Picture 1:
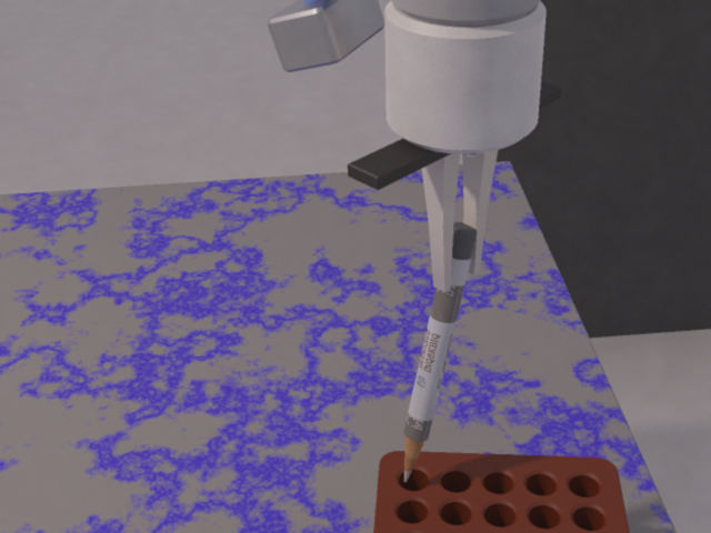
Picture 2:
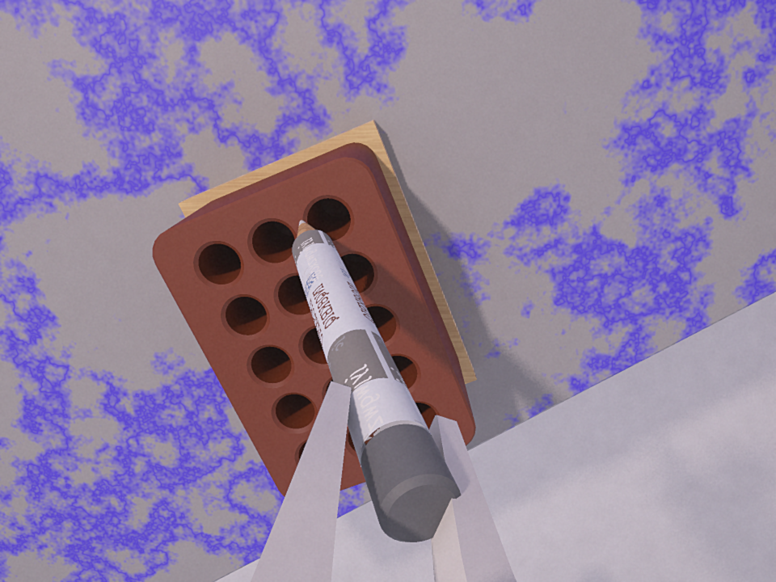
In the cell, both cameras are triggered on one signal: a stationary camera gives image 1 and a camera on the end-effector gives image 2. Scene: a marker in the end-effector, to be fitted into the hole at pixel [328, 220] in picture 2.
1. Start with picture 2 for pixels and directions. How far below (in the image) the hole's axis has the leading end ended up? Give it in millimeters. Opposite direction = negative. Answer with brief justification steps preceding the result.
Leading end at [301, 221], hole at [328, 220]
Gap along the axis ≈ 5.6 mm
Pushed straight in, it lands at [303, 218]
Its miss has a component of 2.2 px up in the image
Scale that way ≈ 2.83 px/mm
Offset = 2.2 / 2.83 = 0.8 mm
Final answer: -0.8

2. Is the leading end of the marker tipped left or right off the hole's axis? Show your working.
Leading end at [301, 221]
50 mm back along its center line: [324, 277]
If it were straight, that would be at [276, 261]
The difference has a component of 46.5 px right
At about 3.76 px/mm, that's 46.5 / 3.76 = 12.4 mm
Its rear end leans asin(12.4 / 50) = 14° that way, so its leading end points left
Final answer: left

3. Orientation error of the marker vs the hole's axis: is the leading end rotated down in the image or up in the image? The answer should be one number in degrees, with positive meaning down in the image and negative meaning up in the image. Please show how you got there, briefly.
Leading end at [301, 221]
50 mm back along its center line: [324, 277]
If it were straight, that would be at [276, 261]
The difference has a component of 18.1 px down in the image
At about 3.61 px/mm, that's 18.1 / 3.61 = 5.0 mm
Its rear end leans asin(5.0 / 50) = 6° that way, so its leading end points up in the image
Final answer: -6
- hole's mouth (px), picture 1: [413, 478]
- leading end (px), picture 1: [405, 481]
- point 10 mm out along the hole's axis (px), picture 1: [413, 464]
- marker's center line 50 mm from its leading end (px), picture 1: [425, 396]
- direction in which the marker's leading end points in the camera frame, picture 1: [-0.17, 0.90, 0.39]
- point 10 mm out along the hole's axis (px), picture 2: [325, 226]
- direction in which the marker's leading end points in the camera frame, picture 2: [-0.25, -0.40, 0.88]
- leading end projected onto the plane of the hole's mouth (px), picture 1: [405, 489]

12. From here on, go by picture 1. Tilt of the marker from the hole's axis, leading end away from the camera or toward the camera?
toward
